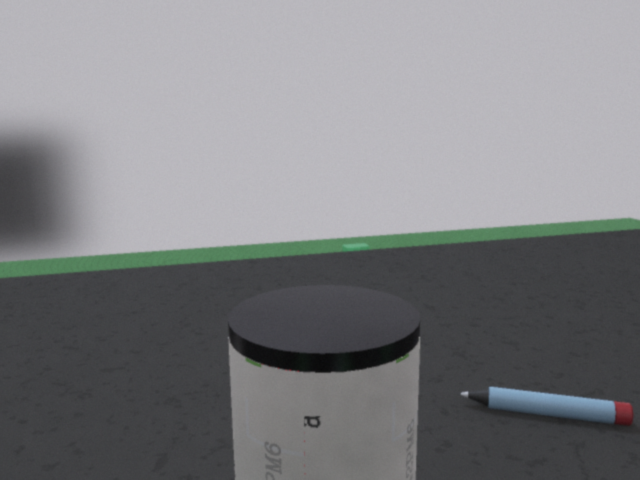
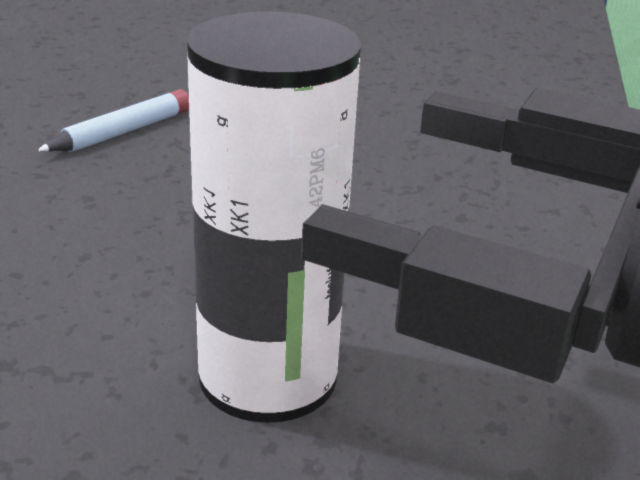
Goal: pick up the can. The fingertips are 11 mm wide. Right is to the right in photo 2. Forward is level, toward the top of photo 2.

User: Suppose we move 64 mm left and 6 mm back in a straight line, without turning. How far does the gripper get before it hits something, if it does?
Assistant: About 28 mm
